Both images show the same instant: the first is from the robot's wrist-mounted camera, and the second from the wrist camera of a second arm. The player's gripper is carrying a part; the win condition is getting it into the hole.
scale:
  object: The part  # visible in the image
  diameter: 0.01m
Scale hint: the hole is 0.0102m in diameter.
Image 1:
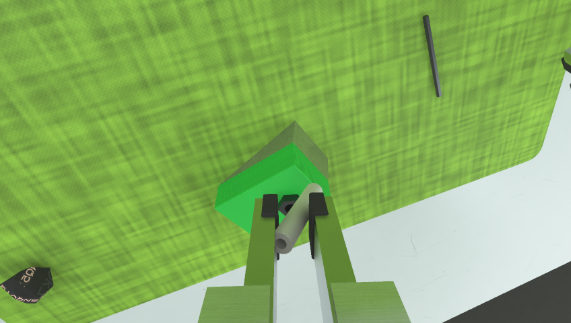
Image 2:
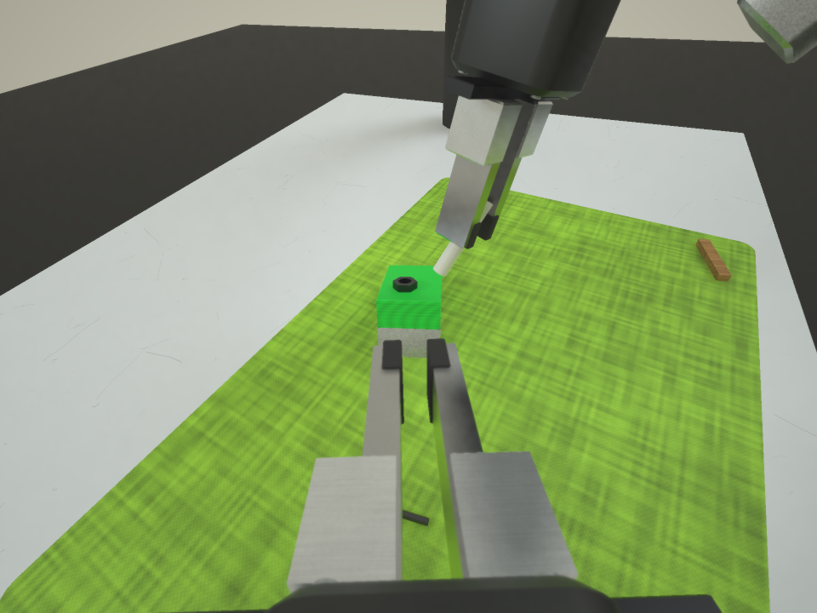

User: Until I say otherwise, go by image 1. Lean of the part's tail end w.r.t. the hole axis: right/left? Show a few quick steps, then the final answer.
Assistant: Leading end at [314, 191]
50 mm back along its center line: [285, 237]
If it were straight, that would be at [324, 274]
The difference has a component of 36.1 px left
At about 2.31 px/mm, that's 36.1 / 2.31 = 15.6 mm
Its tail end leans asin(15.6 / 50) = 18° that way, so its leading end points right
=> Left

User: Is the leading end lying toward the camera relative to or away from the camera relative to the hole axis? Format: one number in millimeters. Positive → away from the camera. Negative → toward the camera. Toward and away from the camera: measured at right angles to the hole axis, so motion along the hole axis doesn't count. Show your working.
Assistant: Image 1: leading end at [314, 191], hole at [291, 208]
Image 2: leading end at [439, 272], hole at [404, 280]
Let g be the gap along the axis, d the offset away from image 1's camera, and s the offset to the right in image 1
s ≈ 14.8 mm
In image 1 it looks -9.2 mm out along the axis: 0.77 g + 0.63 d - 0.03 s = -9.2
In image 2 it looks 23.4 mm across the axis (right is positive): -0.8 d - 0.61 s = 23.4
Solving: g = 21.8 mm, d = -40.5 mm
=> -40.5

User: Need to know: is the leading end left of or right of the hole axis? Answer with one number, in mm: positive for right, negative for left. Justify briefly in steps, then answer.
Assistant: Leading end at [314, 191], hole at [291, 208]
Gap along the axis ≈ 21.9 mm
Pushed straight in, it lands at [310, 164]
Its miss has a component of 22.5 px right
Scale that way ≈ 1.51 px/mm
Offset = 22.5 / 1.51 = 14.9 mm
=> +14.9

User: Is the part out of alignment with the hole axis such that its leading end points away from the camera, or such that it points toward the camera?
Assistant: Away
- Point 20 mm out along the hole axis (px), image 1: [292, 232]
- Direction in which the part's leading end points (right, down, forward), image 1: [0.33, -0.30, 0.90]
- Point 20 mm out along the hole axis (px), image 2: [404, 256]
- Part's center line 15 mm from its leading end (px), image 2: [451, 253]
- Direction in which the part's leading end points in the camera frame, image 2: [-0.49, 0.78, 0.38]
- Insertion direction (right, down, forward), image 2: [0.02, 0.90, 0.44]
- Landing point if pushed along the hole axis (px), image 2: [438, 301]

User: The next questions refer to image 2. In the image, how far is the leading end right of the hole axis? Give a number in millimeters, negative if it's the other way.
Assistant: +25.0

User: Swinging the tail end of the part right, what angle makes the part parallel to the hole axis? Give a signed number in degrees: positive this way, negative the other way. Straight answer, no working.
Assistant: -31

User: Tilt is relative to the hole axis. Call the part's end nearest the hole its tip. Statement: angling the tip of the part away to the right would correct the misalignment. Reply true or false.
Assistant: true
